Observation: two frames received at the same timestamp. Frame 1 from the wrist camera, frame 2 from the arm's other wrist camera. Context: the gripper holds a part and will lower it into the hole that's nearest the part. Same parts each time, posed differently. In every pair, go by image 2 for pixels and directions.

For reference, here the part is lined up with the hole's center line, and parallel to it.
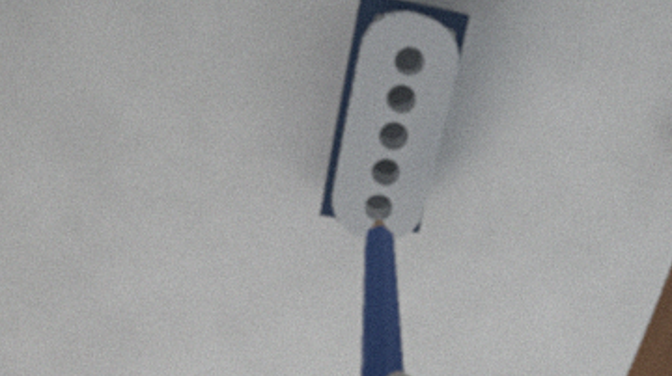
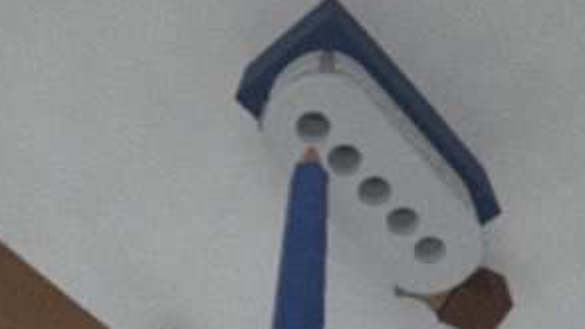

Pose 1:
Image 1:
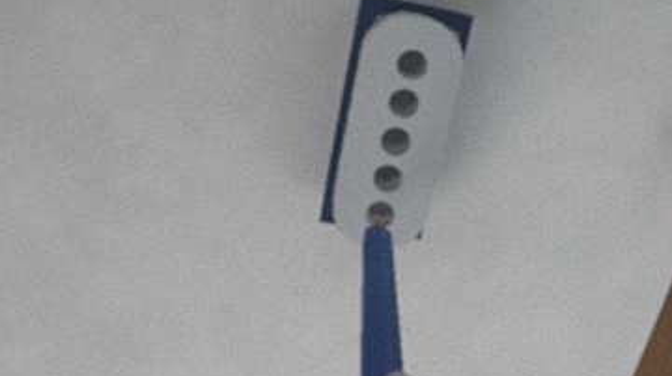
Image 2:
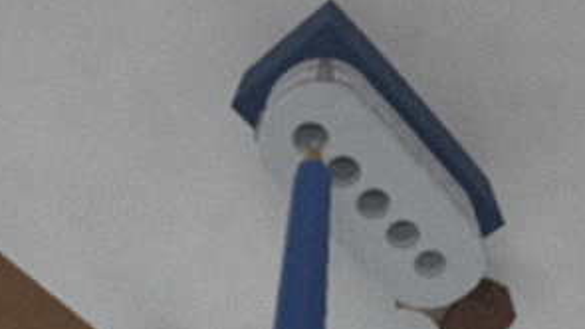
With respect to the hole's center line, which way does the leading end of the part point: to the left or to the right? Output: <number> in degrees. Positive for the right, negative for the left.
0
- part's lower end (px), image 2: (315, 142)
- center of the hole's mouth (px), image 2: (310, 138)

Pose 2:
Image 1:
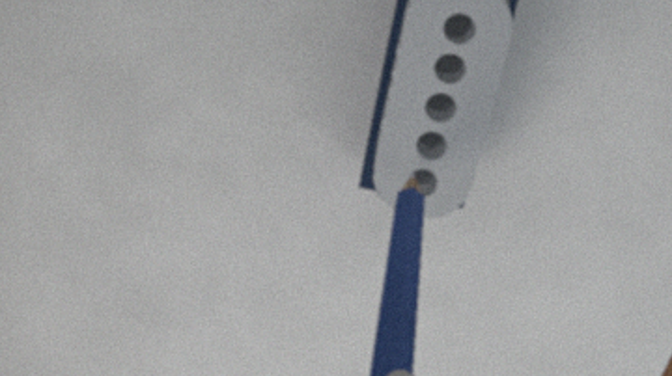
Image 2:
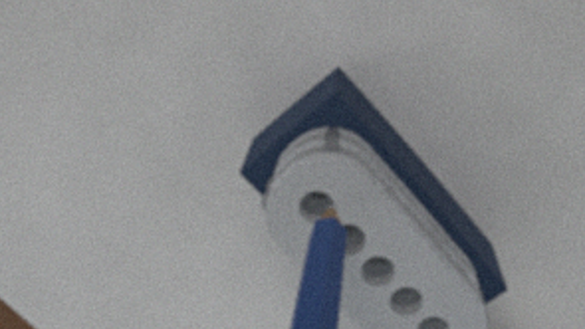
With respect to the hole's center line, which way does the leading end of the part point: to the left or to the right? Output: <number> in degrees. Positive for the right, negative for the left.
+2
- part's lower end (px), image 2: (332, 206)
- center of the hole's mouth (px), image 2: (316, 207)

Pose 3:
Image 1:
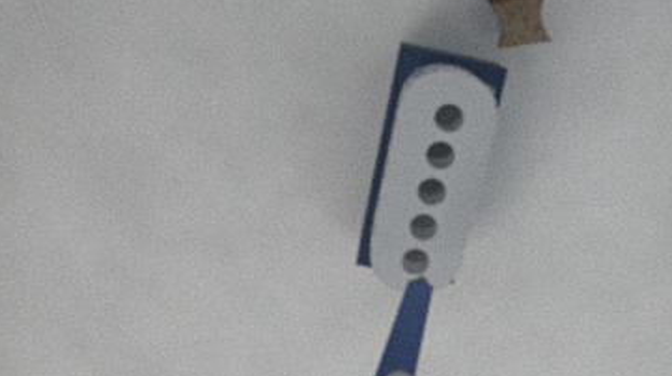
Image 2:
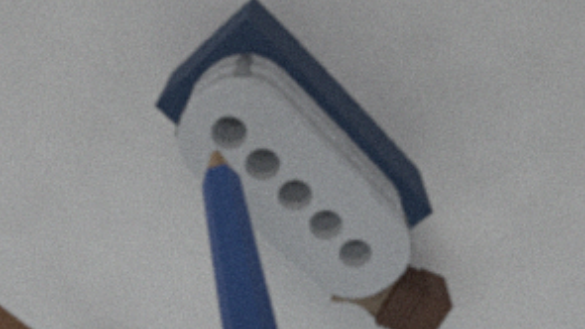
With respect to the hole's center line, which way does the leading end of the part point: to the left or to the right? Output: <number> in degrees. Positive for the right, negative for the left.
-9
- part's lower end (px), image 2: (214, 148)
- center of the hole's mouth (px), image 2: (229, 132)
